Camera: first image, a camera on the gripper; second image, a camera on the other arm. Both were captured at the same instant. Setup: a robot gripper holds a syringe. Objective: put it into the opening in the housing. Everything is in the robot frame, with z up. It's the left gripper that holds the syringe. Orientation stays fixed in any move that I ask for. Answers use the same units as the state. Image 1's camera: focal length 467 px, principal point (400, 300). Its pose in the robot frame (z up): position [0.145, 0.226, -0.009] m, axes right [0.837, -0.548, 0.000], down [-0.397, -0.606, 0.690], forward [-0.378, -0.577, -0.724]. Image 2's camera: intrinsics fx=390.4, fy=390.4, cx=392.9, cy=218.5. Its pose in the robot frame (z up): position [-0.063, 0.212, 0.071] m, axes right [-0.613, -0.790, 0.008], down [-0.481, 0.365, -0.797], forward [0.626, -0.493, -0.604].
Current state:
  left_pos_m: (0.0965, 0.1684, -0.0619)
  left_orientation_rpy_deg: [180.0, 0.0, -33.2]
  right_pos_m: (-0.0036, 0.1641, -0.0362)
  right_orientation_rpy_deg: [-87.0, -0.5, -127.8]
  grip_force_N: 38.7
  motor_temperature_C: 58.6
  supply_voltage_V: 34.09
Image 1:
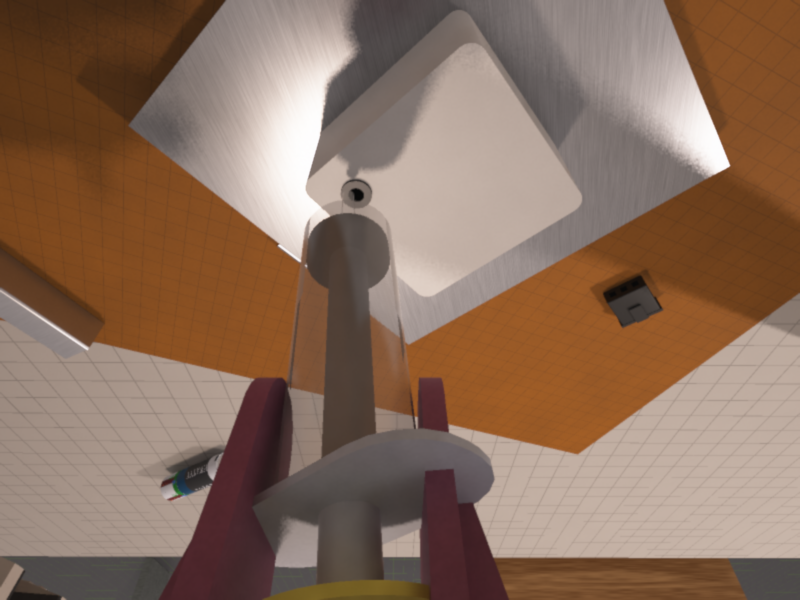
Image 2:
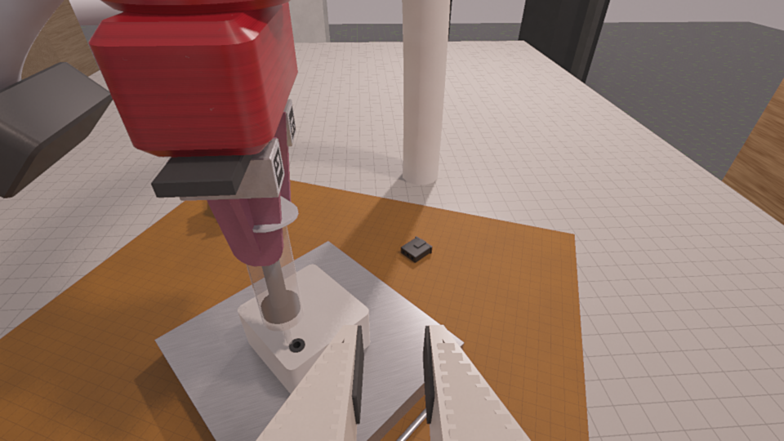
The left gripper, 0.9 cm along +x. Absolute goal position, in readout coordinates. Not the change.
(0.1055, 0.1684, -0.0619)

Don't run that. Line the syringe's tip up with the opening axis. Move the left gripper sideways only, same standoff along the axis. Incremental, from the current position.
(-0.0003, -0.0039, 0.0000)
